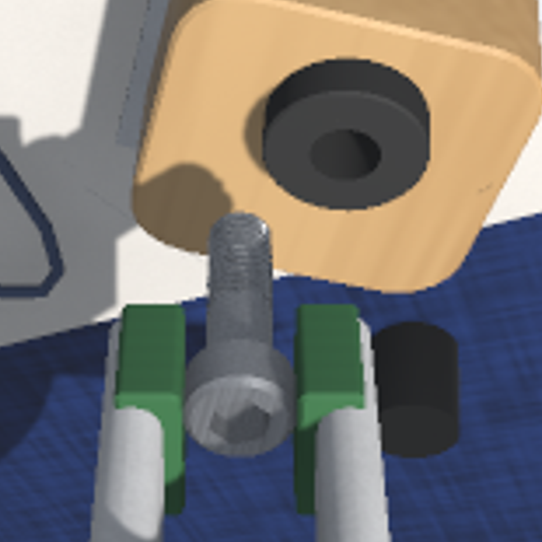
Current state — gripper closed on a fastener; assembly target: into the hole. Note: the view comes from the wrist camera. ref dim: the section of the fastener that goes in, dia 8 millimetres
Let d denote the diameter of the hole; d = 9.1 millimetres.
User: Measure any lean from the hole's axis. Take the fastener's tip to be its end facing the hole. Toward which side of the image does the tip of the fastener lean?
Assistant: Left

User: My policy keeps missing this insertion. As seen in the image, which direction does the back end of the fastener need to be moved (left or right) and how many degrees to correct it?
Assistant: Left, 4 degrees

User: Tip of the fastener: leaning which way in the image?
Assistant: Left

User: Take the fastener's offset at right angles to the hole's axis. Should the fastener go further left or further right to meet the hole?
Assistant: right

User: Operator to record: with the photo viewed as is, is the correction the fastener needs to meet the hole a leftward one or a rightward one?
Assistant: Rightward

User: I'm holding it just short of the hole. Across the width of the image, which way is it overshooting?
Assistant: To the left.

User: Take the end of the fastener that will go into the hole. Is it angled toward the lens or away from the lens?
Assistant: Away from the lens

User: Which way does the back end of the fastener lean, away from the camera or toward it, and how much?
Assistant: Toward the camera, 11 degrees.

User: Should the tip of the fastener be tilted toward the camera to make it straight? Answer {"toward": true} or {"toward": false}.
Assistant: {"toward": true}

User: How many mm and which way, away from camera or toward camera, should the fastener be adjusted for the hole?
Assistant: 4 mm toward the camera.

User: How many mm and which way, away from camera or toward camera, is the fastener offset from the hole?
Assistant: 4 mm away from the camera.
